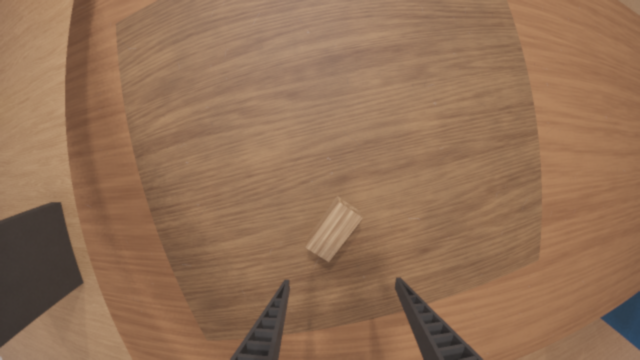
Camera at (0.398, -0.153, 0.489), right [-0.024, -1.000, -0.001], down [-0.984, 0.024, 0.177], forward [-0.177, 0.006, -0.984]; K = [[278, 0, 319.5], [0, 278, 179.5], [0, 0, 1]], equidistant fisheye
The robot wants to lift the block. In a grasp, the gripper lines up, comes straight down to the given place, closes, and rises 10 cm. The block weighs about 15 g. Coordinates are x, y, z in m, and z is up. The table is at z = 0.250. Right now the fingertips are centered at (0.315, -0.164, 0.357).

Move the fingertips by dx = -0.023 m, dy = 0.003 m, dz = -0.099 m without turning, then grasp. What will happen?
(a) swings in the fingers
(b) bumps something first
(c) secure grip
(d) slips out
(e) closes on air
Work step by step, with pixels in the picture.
Open fingertips: (298, 249) and (363, 248)
Their height above the table: 0.008 m
Way in: clear.
The fingers overlap it by 0.012 m from their tips.
They meet a corner or a slope.
That's too steep for friction to hold.
Answer: d

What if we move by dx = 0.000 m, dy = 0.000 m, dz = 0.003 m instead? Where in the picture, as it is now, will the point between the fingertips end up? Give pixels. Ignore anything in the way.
(343, 288)

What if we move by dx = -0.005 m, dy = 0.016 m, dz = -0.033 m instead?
(316, 265)

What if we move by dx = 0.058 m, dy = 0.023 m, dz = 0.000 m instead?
(296, 181)

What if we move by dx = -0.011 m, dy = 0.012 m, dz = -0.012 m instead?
(321, 290)

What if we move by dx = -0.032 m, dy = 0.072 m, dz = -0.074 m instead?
(251, 271)

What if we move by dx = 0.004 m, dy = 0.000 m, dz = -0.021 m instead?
(340, 261)

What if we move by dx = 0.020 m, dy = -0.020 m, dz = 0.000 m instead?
(381, 251)

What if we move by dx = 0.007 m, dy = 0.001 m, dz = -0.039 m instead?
(336, 246)
